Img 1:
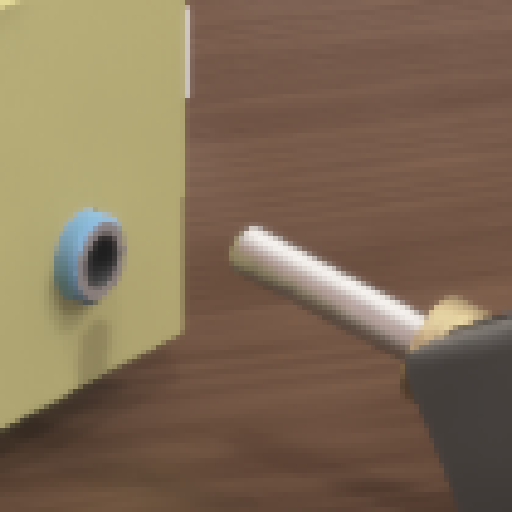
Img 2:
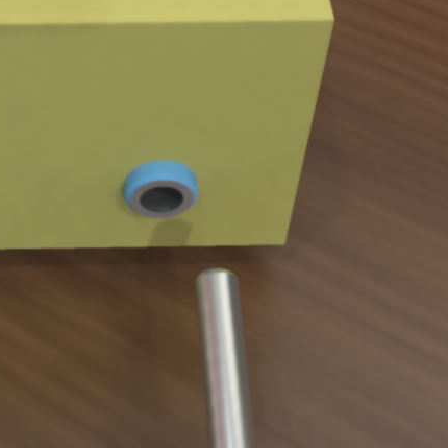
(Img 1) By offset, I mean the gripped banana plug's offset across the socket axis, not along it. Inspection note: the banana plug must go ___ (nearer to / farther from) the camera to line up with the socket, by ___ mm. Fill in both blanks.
Nearer to, 2.7 mm

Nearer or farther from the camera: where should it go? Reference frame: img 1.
nearer

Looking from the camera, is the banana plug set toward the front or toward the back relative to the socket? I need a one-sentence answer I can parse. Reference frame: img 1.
It is set toward the back.

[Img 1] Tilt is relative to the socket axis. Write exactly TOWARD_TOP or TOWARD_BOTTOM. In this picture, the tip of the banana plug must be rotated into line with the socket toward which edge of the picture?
TOWARD_BOTTOM

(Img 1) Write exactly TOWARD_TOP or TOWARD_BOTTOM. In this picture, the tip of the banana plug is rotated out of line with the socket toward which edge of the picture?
TOWARD_TOP

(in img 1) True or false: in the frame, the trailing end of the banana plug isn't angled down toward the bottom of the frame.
False

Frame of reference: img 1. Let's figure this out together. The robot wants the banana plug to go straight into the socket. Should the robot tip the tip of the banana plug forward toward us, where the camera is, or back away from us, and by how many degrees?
Back away from us, 6 degrees.

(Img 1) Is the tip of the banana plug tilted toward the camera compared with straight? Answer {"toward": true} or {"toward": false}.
{"toward": true}

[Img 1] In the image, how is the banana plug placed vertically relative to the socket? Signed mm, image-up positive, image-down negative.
+4.0 mm

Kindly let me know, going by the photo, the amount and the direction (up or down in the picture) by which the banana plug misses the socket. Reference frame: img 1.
Up, 4.0 mm

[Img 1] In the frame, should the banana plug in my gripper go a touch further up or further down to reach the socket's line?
down
